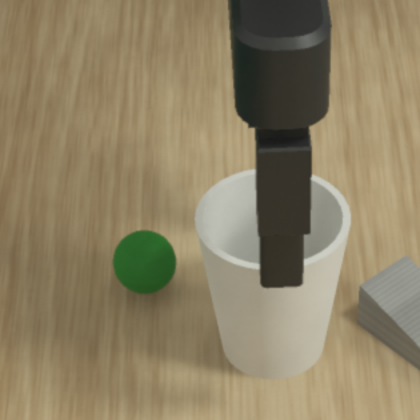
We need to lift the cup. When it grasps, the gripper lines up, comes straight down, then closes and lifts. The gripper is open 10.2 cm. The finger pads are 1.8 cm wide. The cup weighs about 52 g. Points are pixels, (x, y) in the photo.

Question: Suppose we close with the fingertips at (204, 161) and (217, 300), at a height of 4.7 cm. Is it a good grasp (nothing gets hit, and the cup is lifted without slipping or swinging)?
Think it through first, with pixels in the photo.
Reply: Way in: a finger hits the cup at (207, 245).
Answer: No.
